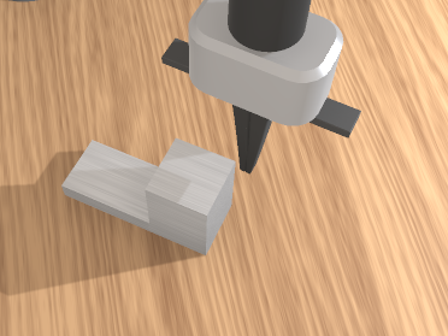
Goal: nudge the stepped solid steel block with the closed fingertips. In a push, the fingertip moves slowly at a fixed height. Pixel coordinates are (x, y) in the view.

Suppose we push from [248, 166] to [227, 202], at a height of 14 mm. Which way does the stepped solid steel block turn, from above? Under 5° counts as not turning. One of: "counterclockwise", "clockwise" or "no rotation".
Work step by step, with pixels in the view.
In the view, it goes mostly down.
The center of mass is at [171, 194]. Projected to the push's height, it's at [171, 200].
The push's line passes right of the center of mass.
Pushing down, right of the center of mass, turns it clockwise.
Answer: clockwise
